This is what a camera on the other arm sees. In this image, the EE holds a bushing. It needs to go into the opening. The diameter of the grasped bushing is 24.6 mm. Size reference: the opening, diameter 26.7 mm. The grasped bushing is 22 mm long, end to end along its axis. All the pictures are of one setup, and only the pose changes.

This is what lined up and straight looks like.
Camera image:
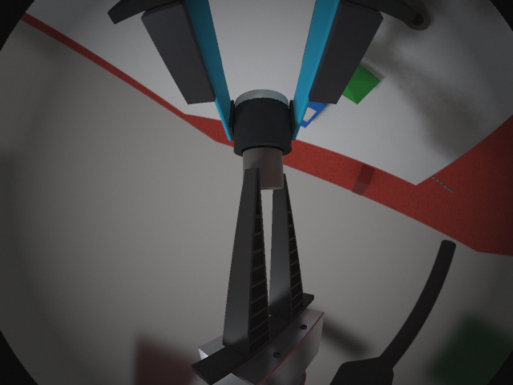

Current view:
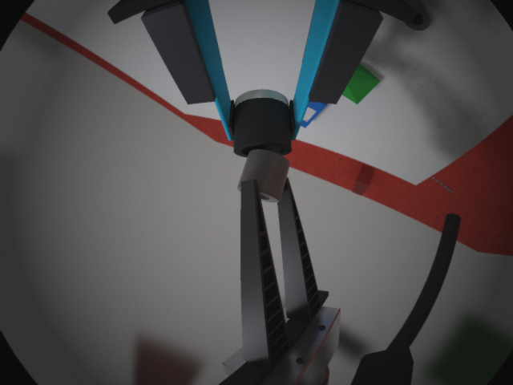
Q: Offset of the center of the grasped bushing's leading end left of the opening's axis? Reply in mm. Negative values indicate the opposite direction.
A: -4

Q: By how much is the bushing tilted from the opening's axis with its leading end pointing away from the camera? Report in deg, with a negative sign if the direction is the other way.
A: 10

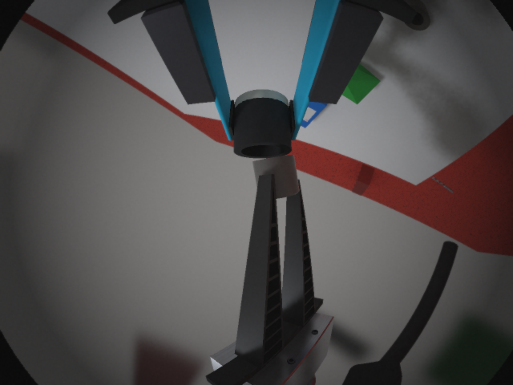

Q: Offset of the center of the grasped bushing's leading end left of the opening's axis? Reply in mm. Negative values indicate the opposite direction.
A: -6

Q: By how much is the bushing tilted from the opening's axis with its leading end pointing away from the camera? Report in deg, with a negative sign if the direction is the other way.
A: -12

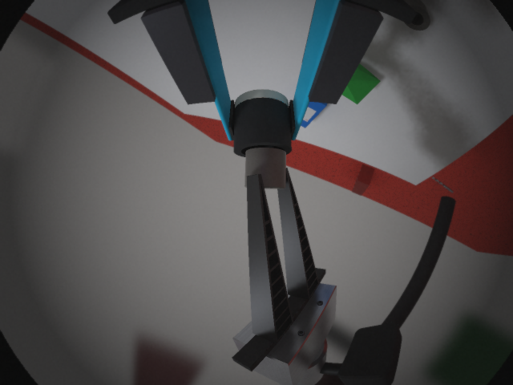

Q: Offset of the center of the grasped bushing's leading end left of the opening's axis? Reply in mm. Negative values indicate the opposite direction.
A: -2

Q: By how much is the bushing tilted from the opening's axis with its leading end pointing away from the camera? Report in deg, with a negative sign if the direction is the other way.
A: -3
